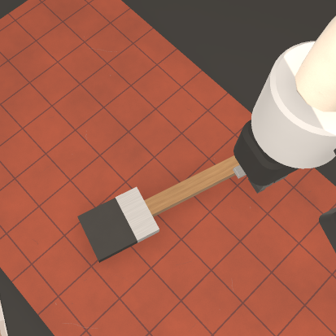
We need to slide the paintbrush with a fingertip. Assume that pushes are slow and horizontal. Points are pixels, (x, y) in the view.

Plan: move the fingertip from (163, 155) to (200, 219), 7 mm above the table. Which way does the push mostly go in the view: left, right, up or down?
down

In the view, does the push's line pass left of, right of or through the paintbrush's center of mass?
Right of it

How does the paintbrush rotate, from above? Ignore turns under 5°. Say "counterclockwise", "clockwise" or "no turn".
clockwise
